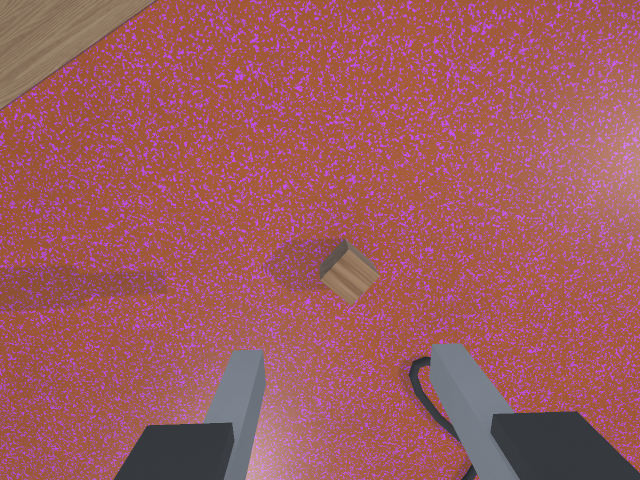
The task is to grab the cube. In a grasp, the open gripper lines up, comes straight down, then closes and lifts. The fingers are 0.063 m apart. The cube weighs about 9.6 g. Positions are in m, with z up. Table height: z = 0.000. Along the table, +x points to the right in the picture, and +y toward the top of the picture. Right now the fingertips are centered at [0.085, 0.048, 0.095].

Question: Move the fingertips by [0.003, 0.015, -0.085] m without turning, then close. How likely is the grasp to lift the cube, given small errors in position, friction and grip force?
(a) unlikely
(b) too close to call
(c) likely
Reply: b

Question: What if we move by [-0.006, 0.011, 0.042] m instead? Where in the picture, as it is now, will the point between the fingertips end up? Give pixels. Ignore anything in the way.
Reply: [342, 436]

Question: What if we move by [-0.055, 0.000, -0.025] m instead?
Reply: [221, 330]

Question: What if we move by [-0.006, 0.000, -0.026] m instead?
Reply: [327, 327]

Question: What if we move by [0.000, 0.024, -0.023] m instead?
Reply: [343, 281]

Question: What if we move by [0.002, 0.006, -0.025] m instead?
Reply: [346, 317]

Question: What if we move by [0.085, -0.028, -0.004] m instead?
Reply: [547, 413]

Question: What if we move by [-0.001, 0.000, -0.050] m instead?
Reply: [337, 303]
